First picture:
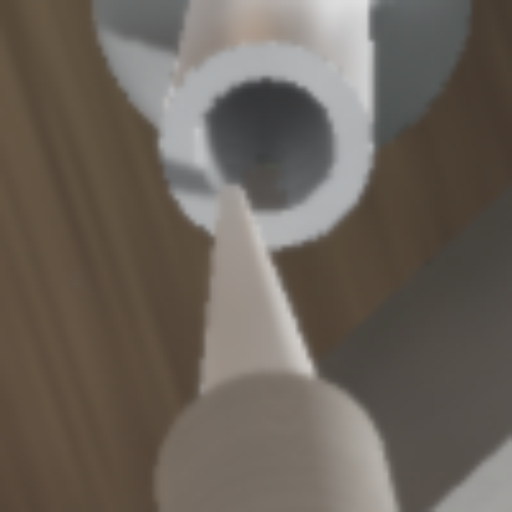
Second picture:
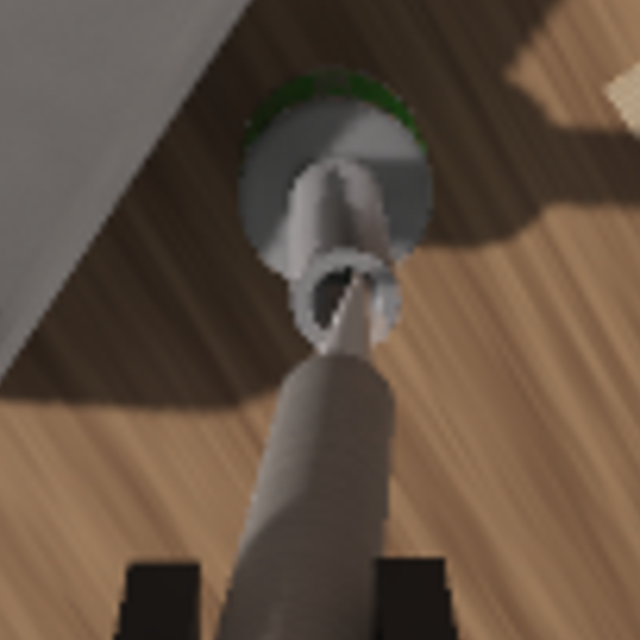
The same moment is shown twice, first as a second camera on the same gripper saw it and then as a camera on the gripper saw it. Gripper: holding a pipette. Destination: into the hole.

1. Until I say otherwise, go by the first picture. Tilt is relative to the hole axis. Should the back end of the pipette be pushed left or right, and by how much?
Left, 4°

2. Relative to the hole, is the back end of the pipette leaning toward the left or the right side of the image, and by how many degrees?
Toward the right side, 4 degrees

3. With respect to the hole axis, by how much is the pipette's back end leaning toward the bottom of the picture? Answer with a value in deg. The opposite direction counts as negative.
3
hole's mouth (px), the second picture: (346, 302)
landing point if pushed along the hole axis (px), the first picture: (231, 190)
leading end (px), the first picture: (231, 195)
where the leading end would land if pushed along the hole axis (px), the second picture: (358, 276)
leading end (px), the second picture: (358, 279)
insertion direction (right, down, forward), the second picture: [-0.04, -0.21, 0.98]

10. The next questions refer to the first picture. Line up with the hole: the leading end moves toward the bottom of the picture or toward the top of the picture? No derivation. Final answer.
up

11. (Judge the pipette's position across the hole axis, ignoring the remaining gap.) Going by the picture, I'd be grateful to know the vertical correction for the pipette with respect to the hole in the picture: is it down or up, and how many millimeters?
Up, 3 mm
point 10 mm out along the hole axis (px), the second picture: (348, 327)
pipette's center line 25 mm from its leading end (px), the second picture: (348, 338)
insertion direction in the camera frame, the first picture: [-0.04, -0.20, 0.98]
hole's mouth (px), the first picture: (266, 145)
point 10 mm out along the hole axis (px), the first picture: (262, 183)
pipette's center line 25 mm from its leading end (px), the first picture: (249, 323)
